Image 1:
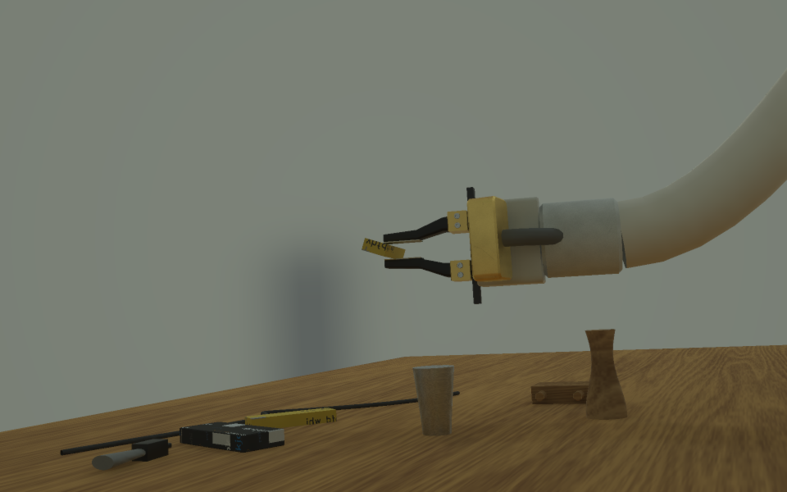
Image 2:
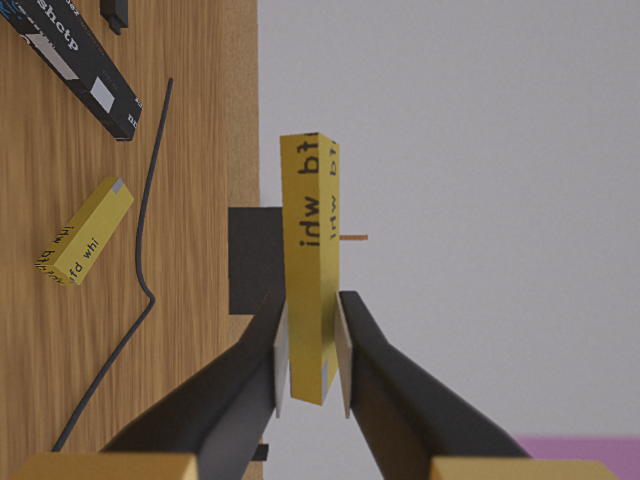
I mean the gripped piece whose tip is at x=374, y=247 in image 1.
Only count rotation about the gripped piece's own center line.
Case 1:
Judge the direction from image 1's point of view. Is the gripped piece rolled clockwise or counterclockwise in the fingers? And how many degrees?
20° clockwise
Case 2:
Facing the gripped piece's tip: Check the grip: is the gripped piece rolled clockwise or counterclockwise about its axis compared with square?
Clockwise
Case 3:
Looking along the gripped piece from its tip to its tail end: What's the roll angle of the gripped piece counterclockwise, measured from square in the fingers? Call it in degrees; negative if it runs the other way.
-20
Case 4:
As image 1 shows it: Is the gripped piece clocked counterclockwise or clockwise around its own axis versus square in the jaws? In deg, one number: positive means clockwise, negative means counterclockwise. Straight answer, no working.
20
